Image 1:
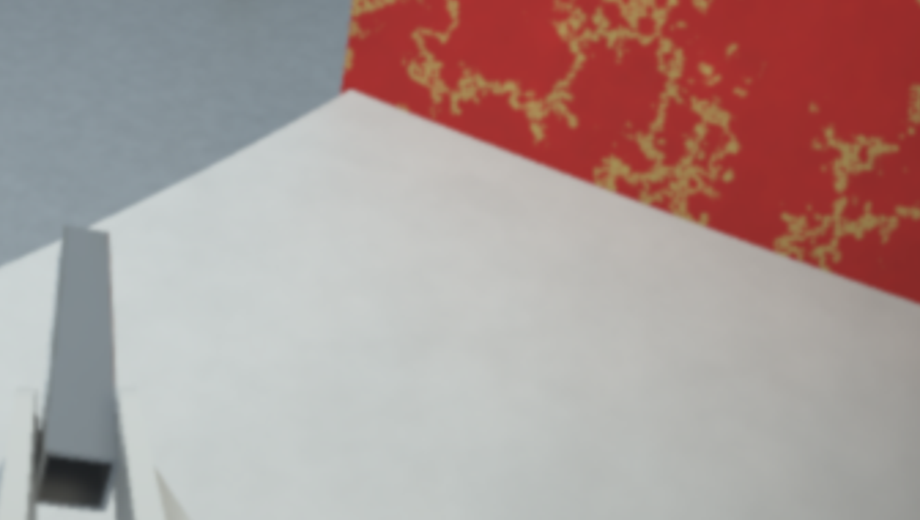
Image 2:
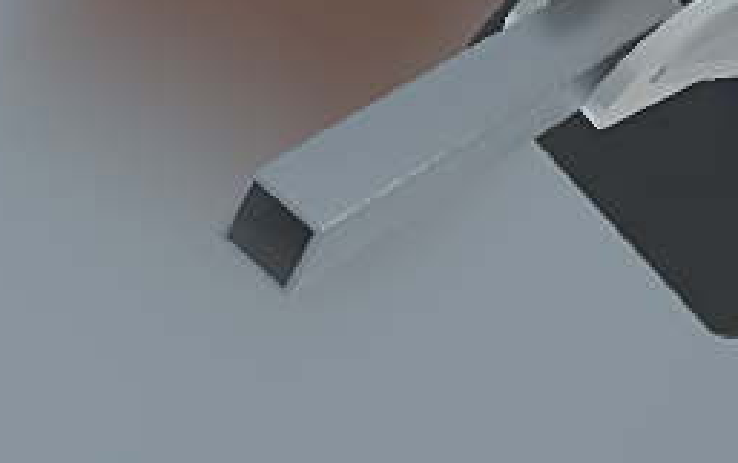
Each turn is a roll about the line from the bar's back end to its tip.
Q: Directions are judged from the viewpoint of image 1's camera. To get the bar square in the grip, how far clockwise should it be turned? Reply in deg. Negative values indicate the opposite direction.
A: -9
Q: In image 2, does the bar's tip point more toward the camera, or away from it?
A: toward
